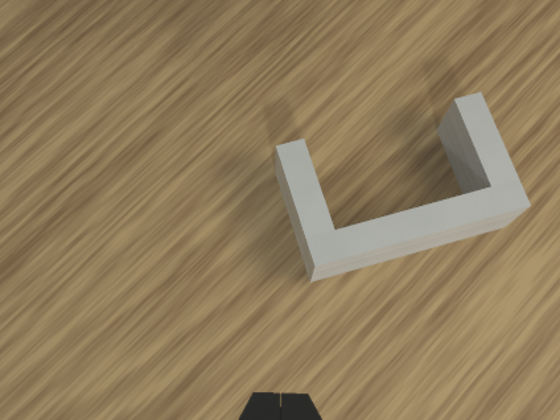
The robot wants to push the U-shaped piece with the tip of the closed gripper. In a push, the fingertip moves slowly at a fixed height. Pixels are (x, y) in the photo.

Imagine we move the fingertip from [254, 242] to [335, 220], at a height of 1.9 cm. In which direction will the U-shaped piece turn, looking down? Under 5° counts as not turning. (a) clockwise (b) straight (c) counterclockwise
b
